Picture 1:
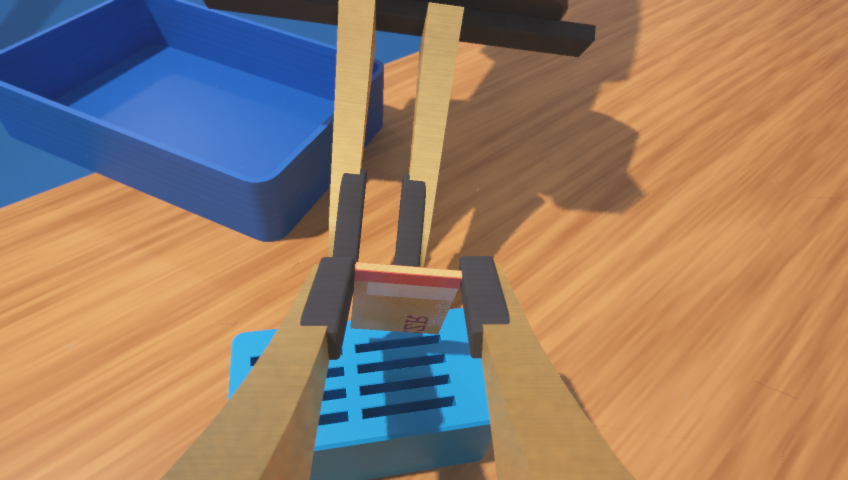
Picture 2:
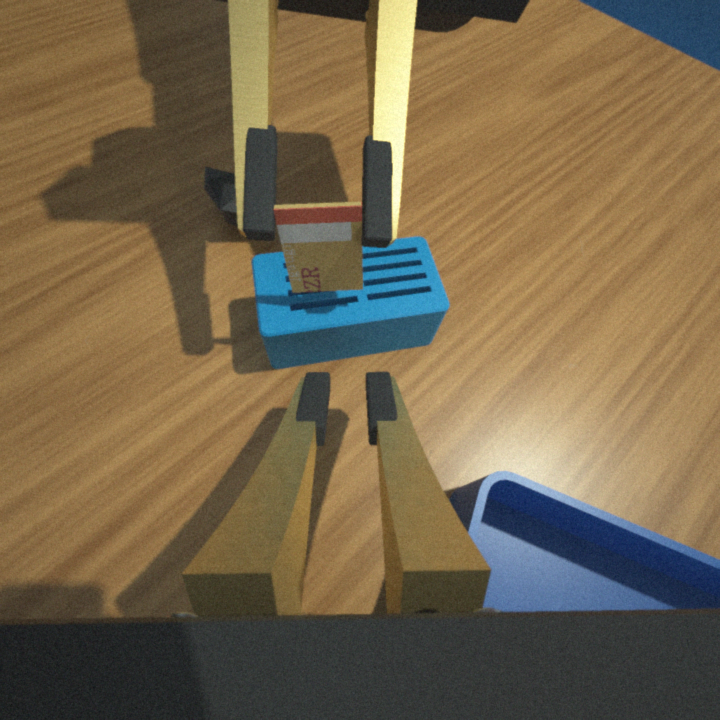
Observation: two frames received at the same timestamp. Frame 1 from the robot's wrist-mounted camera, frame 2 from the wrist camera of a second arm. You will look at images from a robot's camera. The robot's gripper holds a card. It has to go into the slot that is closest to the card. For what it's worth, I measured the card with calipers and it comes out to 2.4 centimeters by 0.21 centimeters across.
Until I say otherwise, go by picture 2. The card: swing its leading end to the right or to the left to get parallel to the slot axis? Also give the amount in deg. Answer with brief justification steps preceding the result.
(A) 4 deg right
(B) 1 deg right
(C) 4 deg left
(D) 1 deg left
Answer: Leading end at x=327, y=289
30 mm back along its center line: x=318, y=211
If it were straight, that would be at x=326, y=222
The difference has a component of 8.2 px to the left
At about 3.67 px/mm, that's 8.2 / 3.67 = 2.2 mm
Its upper end leans asin(2.2 / 30) = 4° that way, so its leading end points to the right
Final answer: C
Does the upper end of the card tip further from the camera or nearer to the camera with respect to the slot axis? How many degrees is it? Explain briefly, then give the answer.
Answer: If it were straight, the card would be seen about 36° from end-on
It's seen about 45° from end-on
Its upper end leans 45 - 36 = 9° further from the camera, so its leading end points nearer to the camera
Final answer: 9 deg further
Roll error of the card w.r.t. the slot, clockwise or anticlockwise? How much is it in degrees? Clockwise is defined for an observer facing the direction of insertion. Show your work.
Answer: Across its leading end, its midline runs from x=292, y=290 to x=362, y=287
Matched to the slot, that would run from x=292, y=295 to x=362, y=283
So it's rolled about 10° clockwise
Final answer: 10 deg clockwise
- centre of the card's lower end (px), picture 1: x=394, y=328
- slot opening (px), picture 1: x=398, y=343
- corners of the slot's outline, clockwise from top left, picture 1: x=355, y=344, x=440, y=334, x=442, y=342, x=356, y=352
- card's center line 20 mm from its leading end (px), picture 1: x=403, y=294
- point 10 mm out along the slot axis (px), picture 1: x=400, y=323
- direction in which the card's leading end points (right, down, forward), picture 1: [-0.15, 0.54, 0.83]
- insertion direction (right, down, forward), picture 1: [-0.07, 0.67, 0.74]
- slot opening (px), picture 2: x=324, y=302
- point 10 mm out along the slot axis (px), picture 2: x=323, y=286
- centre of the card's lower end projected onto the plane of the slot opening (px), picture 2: x=328, y=302
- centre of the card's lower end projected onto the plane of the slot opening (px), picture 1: x=393, y=343
